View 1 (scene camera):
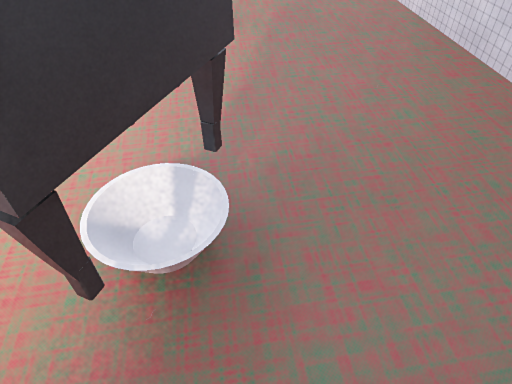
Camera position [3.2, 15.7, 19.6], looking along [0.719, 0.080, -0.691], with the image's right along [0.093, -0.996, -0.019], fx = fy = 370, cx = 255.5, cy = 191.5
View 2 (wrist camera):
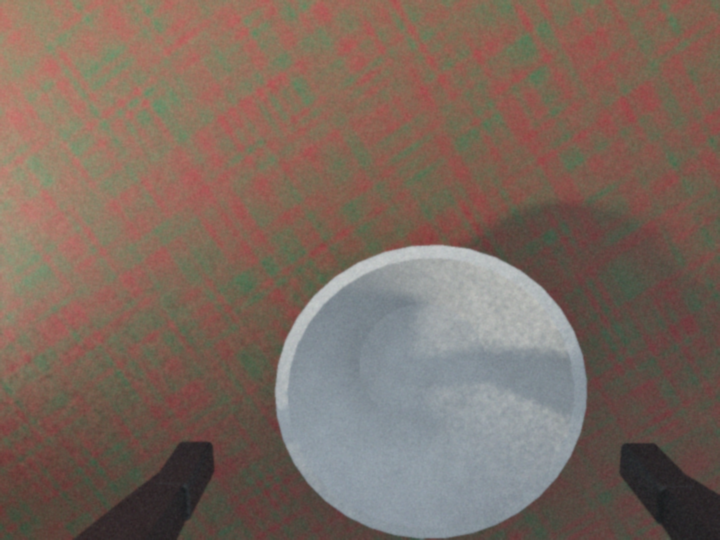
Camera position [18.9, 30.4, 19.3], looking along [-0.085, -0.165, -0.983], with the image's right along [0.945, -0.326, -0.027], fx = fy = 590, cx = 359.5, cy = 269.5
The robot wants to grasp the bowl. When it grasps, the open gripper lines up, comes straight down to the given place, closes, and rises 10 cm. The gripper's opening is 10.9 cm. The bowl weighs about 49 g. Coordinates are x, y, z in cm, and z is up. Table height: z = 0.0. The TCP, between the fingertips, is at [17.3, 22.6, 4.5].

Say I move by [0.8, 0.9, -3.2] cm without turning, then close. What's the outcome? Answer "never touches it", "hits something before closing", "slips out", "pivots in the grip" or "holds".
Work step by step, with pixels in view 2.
Open fingertips: [253, 375] and [596, 375]
Their height above the table: 1.4 cm
Way in: clear.
The fingers overlap it by 1.9 cm from their tips.
Width at the pads: 8.7 cm
Once gripped, the pads press on it head-on.
Weight: about 49 g
Center of mass: [424, 376], 0.2 cm horizontally from the middle of where it's gripped
The pads can hold that.
Answer: holds

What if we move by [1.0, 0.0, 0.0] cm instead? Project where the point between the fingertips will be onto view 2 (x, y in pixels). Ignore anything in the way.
[449, 447]

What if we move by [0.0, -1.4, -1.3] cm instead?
[427, 478]

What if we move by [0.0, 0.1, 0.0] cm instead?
[413, 454]
